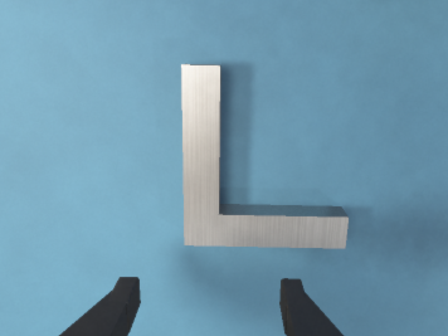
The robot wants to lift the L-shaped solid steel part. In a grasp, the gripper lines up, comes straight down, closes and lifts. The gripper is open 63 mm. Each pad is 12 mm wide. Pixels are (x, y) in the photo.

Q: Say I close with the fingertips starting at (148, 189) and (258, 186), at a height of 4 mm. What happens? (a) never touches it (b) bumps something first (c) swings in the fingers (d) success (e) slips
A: d
